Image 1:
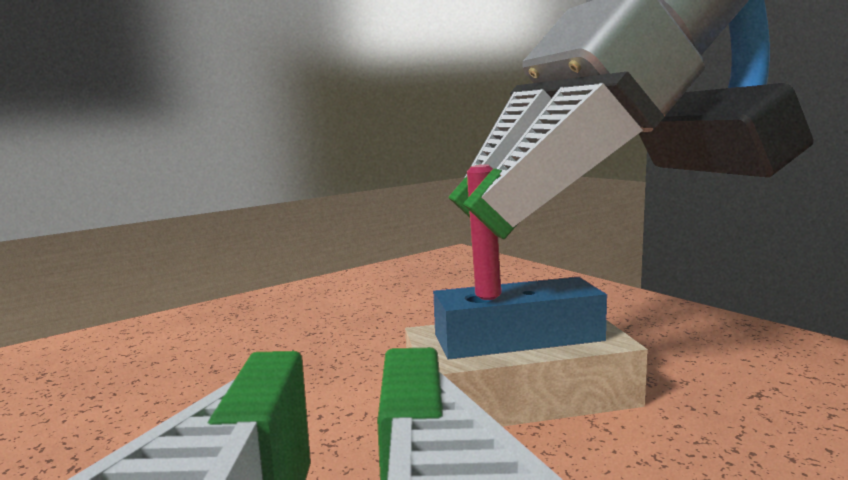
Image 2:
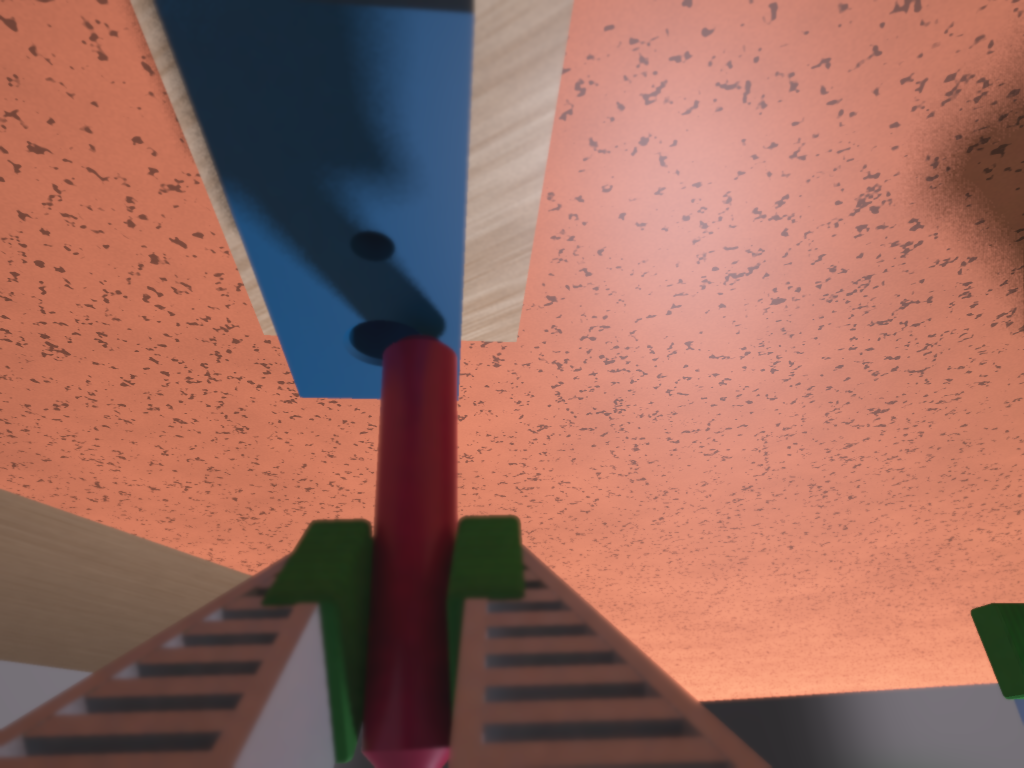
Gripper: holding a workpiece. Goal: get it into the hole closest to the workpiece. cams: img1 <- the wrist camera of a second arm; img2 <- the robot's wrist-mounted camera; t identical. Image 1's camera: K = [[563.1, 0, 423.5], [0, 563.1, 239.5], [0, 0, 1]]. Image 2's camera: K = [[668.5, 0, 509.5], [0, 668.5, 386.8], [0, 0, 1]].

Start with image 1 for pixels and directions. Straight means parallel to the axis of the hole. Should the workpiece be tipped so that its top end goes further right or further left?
right
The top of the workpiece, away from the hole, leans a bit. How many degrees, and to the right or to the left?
2° to the left
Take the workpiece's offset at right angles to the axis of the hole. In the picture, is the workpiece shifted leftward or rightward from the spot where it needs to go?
It's shifted rightward.
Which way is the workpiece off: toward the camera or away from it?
Toward the camera, 5 mm.
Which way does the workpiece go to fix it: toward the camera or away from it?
Away from the camera, 5 mm.
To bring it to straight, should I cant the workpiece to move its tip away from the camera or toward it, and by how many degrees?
Tip toward the camera, 2°
